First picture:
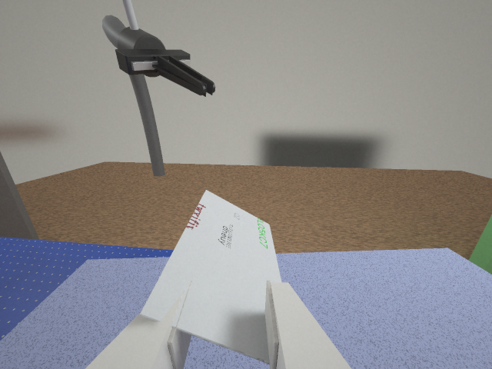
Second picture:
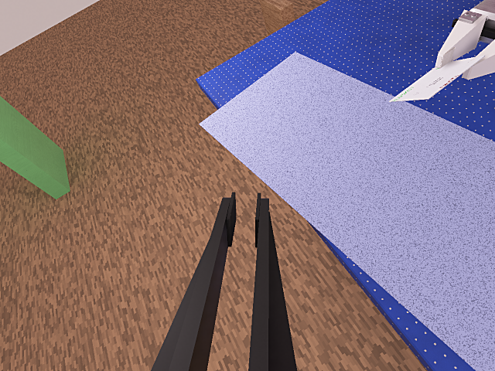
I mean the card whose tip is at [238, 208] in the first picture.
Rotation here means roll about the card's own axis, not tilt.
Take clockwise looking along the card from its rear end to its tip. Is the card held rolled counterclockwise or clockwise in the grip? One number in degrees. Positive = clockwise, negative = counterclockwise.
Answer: 32
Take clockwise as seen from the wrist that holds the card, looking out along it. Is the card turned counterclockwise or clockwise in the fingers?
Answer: clockwise
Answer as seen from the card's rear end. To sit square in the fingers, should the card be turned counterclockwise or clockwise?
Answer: counterclockwise
